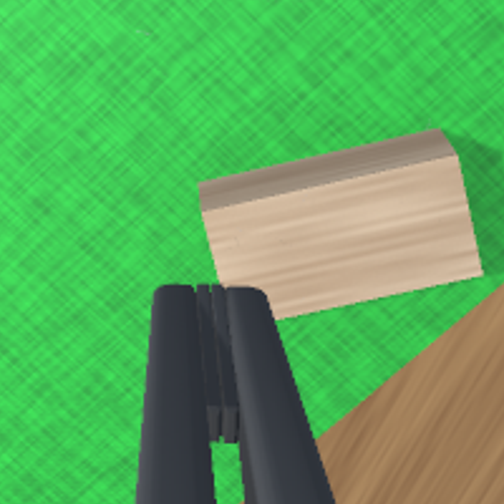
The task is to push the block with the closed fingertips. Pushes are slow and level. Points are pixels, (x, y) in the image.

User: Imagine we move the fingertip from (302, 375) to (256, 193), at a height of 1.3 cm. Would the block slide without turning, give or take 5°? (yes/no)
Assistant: no

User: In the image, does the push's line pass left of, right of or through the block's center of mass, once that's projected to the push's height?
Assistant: Left of it

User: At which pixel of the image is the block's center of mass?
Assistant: (336, 227)
